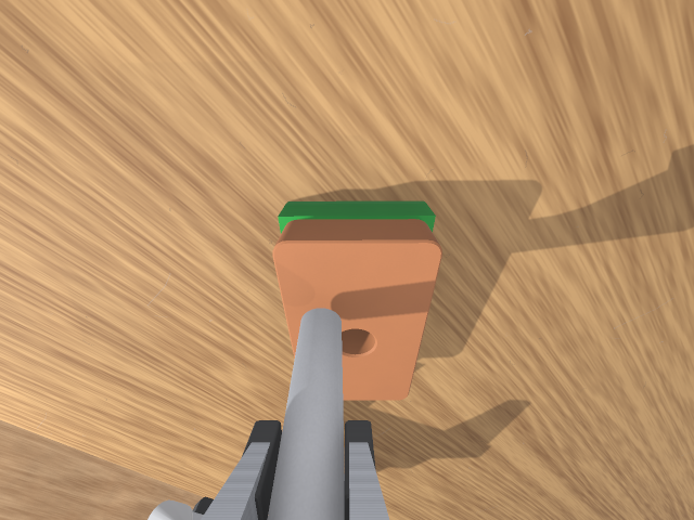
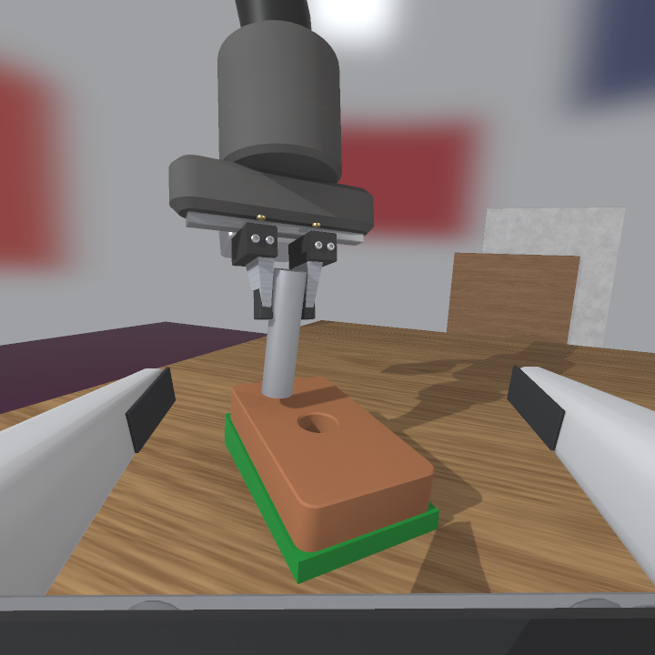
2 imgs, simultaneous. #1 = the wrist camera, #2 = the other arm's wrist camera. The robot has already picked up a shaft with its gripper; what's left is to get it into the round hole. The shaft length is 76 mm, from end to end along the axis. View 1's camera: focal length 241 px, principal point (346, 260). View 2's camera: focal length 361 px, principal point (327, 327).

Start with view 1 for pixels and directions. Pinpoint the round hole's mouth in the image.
(355, 343)
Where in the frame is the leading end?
(321, 322)
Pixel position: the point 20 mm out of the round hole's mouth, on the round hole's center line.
(355, 377)
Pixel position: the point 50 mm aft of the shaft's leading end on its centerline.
(312, 449)
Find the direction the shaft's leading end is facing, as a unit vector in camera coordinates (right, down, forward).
[-0.03, -0.53, 0.85]
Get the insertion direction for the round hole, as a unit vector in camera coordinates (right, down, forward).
[0.01, -0.55, 0.84]
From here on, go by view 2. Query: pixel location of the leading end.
(277, 392)
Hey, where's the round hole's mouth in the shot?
(318, 421)
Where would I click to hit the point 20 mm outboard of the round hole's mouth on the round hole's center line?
(321, 390)
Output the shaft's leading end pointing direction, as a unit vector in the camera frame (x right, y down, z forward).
[-0.13, 0.97, 0.20]
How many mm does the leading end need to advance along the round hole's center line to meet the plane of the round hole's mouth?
9.1 mm
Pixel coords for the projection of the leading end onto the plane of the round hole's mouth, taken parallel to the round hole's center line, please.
(276, 405)
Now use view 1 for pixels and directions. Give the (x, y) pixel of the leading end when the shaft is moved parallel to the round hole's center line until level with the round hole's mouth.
(323, 309)
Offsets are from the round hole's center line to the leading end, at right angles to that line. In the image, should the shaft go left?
No
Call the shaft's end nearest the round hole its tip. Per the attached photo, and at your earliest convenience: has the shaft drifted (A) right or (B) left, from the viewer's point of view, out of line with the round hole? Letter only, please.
B
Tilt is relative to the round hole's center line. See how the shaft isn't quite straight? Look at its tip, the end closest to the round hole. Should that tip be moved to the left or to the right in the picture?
Right
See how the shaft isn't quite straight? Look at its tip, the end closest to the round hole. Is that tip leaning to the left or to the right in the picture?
Left
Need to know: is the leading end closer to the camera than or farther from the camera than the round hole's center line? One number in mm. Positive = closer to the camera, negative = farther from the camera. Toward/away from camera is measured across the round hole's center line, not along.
+25.9
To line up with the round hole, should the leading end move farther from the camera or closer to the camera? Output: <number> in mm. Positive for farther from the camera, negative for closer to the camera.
+25.9
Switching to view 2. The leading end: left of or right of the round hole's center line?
Left
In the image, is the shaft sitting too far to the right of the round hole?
No
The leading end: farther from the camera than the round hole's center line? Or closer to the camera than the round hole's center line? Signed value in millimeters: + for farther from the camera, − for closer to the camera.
+17.4
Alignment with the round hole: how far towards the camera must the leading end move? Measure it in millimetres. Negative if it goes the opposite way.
+17.4
